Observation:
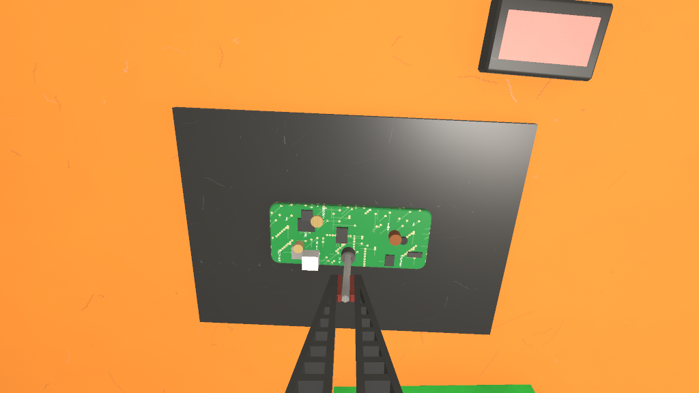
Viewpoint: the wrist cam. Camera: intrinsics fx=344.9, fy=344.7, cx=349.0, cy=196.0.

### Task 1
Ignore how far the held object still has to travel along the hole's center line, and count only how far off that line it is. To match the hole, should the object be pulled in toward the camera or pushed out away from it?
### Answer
Pushed out
